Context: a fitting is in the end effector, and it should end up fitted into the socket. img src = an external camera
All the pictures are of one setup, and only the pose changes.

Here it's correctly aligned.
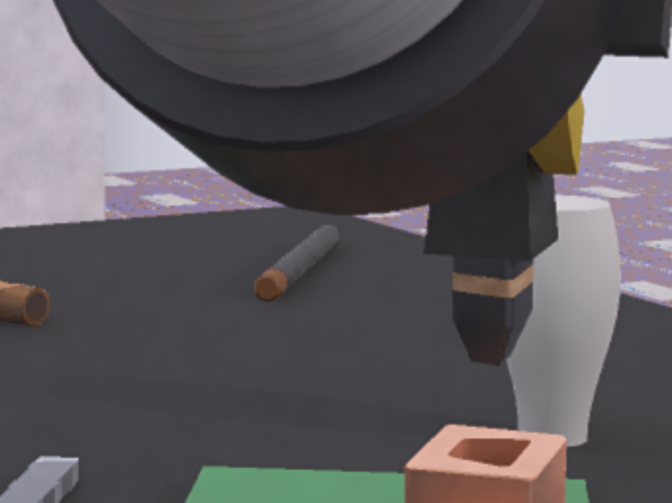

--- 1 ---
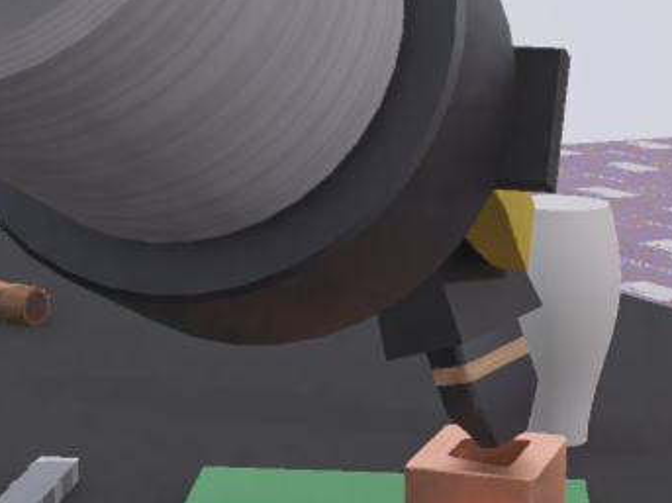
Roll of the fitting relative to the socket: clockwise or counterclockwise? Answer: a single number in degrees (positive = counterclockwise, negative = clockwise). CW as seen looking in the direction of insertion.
-25.3

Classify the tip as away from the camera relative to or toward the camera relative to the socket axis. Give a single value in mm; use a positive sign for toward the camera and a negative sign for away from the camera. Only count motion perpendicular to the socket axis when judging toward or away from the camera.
-1.6

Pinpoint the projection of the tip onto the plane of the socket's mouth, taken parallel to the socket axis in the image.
[501, 448]

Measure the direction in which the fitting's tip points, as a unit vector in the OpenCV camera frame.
[0.32, 0.95, 0.00]

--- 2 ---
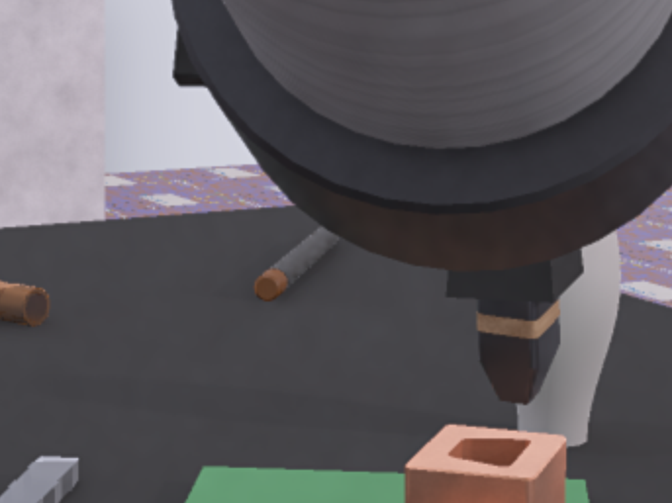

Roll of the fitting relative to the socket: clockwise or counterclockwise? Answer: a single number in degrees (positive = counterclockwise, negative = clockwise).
-1.5

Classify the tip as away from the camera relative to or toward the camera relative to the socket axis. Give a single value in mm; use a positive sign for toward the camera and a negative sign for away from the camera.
2.7

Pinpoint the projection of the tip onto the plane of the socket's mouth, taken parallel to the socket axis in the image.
[516, 454]

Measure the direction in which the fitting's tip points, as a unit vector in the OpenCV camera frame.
[0.03, 0.99, 0.15]

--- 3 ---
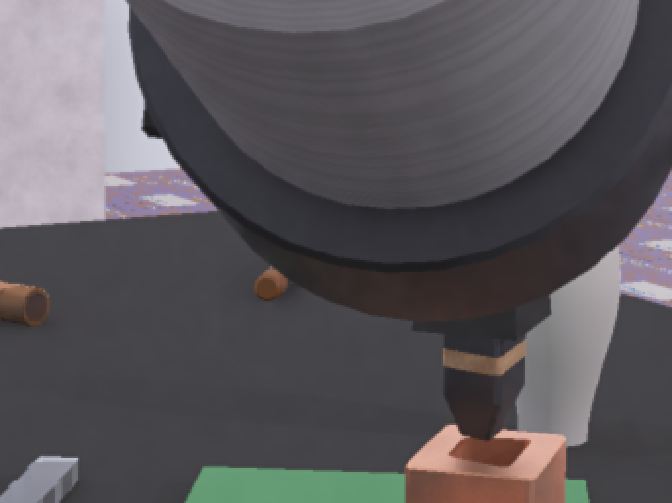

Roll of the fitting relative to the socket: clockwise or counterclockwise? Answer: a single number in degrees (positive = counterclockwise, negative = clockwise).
-2.6

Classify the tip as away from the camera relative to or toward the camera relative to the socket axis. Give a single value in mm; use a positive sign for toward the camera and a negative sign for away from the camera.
-2.2

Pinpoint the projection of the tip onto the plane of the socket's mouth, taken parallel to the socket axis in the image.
[480, 446]

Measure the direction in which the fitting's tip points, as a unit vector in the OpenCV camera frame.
[-0.01, 0.99, 0.11]

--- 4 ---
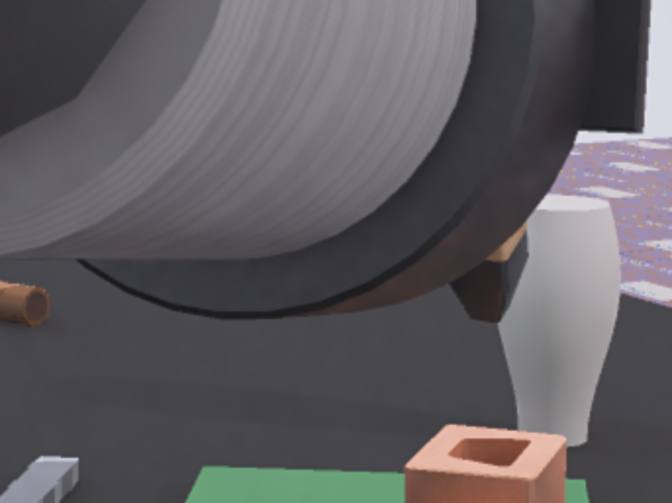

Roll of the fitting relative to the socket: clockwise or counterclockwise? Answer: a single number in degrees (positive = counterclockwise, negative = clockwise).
0.0

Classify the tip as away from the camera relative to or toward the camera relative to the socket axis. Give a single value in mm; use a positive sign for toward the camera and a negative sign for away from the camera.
5.1

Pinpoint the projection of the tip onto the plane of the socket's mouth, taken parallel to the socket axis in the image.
[485, 457]

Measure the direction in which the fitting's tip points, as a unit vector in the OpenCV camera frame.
[0.08, 0.96, 0.28]

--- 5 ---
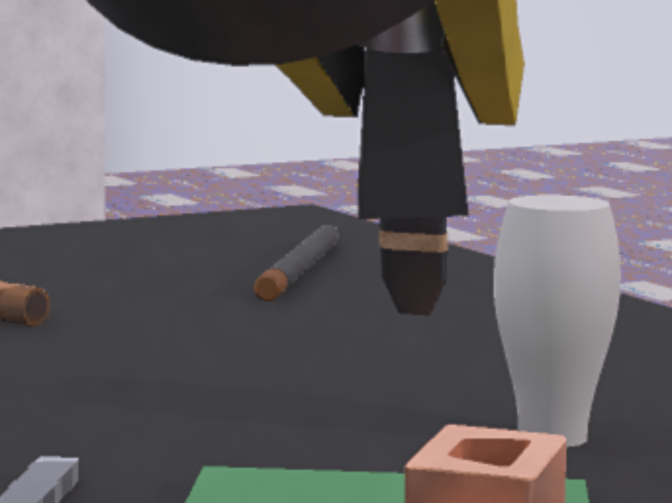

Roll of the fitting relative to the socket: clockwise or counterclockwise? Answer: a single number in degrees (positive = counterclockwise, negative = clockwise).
17.3

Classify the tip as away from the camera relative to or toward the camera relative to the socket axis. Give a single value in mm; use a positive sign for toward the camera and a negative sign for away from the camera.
-1.4

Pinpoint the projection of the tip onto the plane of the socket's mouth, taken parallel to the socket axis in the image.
[411, 445]

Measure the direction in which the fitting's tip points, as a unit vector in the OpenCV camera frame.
[0.03, 0.97, 0.24]

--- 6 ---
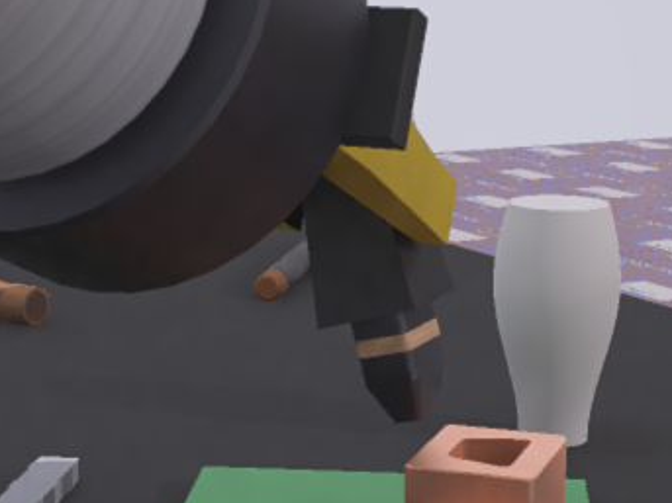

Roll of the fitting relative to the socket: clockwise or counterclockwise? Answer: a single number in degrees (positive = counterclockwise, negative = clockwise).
-2.8

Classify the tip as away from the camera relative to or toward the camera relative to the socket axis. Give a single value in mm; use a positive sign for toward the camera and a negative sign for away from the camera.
-8.1

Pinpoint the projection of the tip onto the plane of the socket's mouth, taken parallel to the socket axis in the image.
[413, 437]

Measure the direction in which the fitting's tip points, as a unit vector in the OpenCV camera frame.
[0.24, 0.97, -0.01]

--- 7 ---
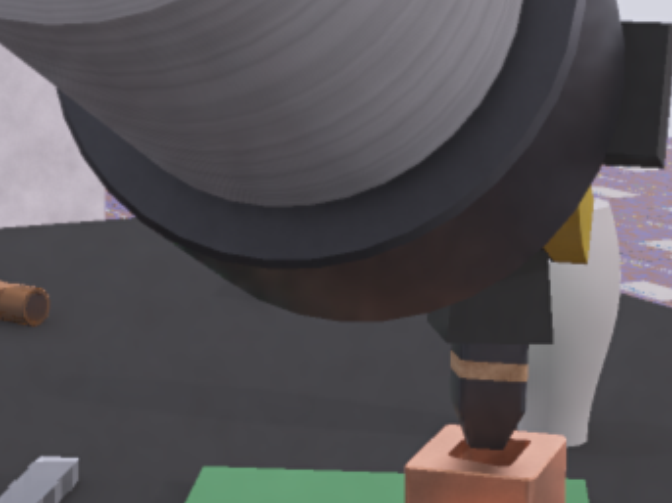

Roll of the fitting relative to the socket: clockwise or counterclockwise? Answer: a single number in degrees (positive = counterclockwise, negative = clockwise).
23.6

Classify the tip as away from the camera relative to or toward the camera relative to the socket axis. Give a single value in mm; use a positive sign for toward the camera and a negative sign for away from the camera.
-2.2

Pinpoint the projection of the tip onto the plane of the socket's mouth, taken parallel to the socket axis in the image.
[483, 447]

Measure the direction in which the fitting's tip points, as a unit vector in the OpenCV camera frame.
[-0.04, 1.00, 0.06]
